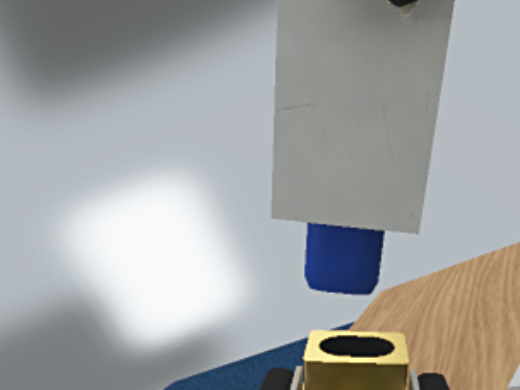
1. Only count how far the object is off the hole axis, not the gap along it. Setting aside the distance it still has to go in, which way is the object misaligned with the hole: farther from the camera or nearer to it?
Nearer

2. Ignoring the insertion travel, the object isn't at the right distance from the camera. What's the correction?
Move it farther from the camera.

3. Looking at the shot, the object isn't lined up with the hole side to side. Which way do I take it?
Right

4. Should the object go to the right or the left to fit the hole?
It should go to the right.

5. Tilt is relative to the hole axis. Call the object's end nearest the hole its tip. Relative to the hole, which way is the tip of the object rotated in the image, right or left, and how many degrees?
Left, 4.4 degrees

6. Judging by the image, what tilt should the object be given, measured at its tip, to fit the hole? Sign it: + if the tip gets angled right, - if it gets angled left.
4.4°

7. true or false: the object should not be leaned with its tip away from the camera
false

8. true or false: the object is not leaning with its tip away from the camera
true

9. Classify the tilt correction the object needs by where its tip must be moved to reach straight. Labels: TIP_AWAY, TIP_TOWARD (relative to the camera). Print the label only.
TIP_AWAY
